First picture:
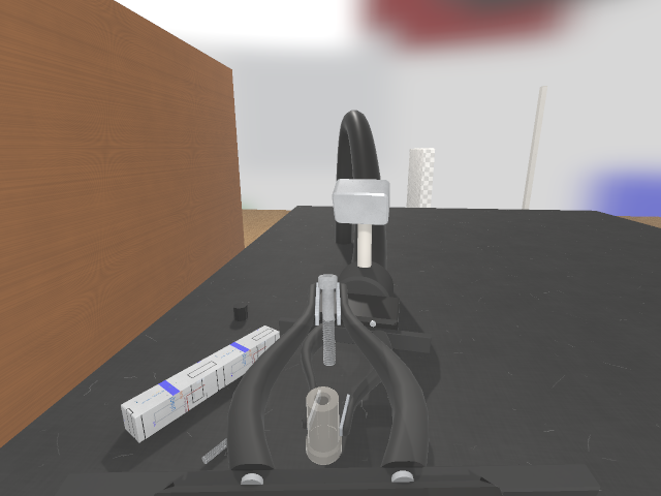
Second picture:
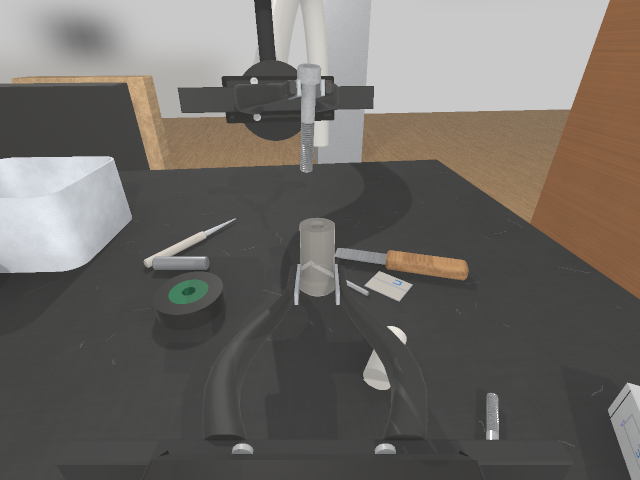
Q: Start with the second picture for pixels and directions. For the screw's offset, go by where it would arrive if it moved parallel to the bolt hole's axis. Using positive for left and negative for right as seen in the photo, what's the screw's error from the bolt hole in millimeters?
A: +5.0 mm
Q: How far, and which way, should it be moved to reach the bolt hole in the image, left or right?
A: 5.0 mm right
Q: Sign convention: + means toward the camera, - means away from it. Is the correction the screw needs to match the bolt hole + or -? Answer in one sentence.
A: The correction is +.
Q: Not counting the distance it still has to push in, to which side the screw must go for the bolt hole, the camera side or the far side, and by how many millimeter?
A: To the camera side, 3.9 mm.
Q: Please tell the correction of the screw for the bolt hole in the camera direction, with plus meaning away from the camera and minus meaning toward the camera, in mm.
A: -3.9 mm
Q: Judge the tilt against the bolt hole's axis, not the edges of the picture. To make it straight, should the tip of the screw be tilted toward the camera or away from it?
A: The tip should be tilted 13° toward the camera.
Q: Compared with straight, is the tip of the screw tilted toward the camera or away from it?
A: The tip is tilted 13° away from the camera.
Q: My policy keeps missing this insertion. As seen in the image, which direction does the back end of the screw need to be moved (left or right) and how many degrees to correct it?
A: Left, 3 degrees
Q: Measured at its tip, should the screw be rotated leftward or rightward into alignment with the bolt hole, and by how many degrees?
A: Rightward, 3°
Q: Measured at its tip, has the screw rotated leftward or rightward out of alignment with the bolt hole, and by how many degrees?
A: Leftward, 3°
